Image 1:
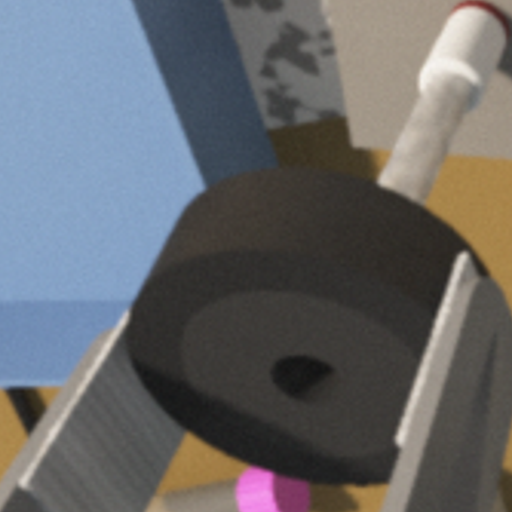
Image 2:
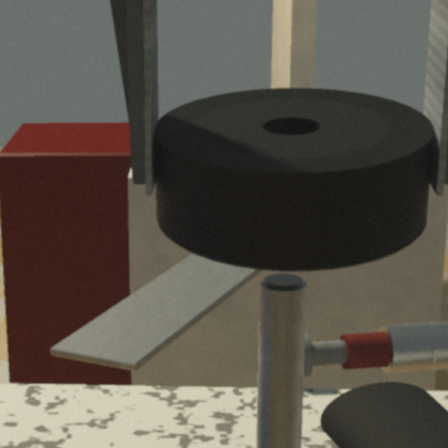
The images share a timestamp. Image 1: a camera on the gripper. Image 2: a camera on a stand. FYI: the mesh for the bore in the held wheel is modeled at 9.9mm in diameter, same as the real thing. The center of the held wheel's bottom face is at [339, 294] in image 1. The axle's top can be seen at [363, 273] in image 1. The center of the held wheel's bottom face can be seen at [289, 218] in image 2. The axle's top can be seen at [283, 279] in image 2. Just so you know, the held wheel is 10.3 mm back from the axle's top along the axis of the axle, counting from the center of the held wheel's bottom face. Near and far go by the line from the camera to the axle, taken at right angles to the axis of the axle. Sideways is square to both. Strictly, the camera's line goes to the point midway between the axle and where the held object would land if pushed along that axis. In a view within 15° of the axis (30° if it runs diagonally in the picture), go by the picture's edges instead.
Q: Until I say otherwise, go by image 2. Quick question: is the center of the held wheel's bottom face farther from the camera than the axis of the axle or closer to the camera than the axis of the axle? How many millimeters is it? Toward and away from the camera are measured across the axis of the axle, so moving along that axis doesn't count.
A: 3.7 mm farther

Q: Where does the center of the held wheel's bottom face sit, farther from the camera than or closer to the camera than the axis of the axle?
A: farther

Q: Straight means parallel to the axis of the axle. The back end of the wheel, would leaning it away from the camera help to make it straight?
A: Yes

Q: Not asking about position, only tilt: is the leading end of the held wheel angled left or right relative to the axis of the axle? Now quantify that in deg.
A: 0.3 degrees right

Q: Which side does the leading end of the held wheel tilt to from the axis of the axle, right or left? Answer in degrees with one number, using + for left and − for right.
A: -0.3
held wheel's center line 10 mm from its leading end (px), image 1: [321, 343]
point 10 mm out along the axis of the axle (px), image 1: [344, 313]
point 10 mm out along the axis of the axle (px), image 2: [284, 225]
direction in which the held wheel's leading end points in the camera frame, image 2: [0.05, 0.90, 0.43]
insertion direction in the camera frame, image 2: [0.03, 0.94, 0.33]
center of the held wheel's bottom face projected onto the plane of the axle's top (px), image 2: [287, 272]
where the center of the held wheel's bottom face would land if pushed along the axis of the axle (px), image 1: [359, 252]

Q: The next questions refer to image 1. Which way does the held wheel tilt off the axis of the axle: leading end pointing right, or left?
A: left

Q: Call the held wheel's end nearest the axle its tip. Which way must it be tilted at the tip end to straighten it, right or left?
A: right

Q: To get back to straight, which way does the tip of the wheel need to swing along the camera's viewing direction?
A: Away from the camera

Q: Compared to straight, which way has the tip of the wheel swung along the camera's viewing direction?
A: Toward the camera
